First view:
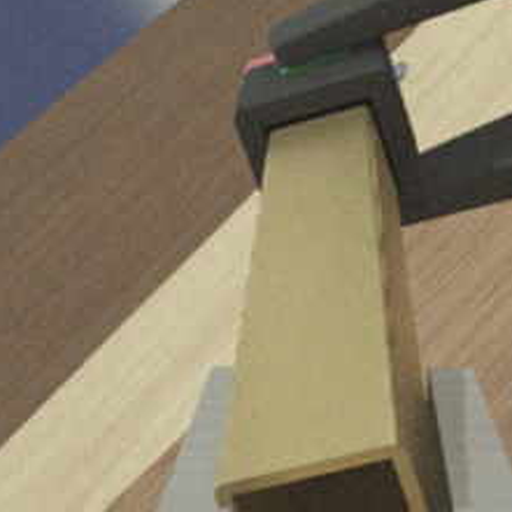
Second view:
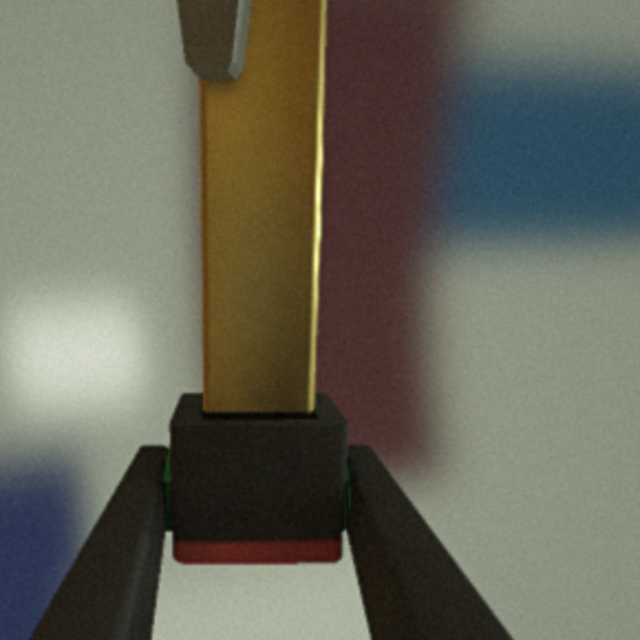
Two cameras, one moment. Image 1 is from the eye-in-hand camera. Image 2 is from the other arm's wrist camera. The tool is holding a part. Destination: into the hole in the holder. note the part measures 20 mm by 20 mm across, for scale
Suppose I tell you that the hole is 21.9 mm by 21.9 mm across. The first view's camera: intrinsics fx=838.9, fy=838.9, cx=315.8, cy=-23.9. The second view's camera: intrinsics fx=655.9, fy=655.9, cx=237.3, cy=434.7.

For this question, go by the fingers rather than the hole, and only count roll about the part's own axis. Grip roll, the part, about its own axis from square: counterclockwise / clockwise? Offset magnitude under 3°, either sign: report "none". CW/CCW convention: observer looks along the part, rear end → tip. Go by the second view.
Counterclockwise

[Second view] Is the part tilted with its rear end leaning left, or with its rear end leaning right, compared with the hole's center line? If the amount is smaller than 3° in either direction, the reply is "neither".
neither

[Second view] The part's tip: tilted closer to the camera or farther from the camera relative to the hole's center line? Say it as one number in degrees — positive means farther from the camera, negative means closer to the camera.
0

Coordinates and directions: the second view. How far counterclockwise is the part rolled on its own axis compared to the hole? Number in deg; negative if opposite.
0

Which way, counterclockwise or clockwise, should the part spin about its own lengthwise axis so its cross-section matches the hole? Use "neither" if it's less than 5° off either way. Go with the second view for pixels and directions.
neither
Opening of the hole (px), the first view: [332, 161]
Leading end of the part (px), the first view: [333, 164]
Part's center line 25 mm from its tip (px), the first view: [333, 239]
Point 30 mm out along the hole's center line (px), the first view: [332, 253]
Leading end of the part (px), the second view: [256, 400]
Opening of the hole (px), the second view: [256, 407]
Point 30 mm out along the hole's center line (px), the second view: [257, 246]
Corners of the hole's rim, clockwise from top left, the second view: [202, 396], [306, 396], [319, 419], [196, 419]
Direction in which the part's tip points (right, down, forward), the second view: [0.00, 0.97, 0.25]
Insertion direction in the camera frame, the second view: [0.00, 0.97, 0.25]
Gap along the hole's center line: 1 mm
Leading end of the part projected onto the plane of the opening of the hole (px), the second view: [256, 407]
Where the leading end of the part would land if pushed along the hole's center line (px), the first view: [333, 160]
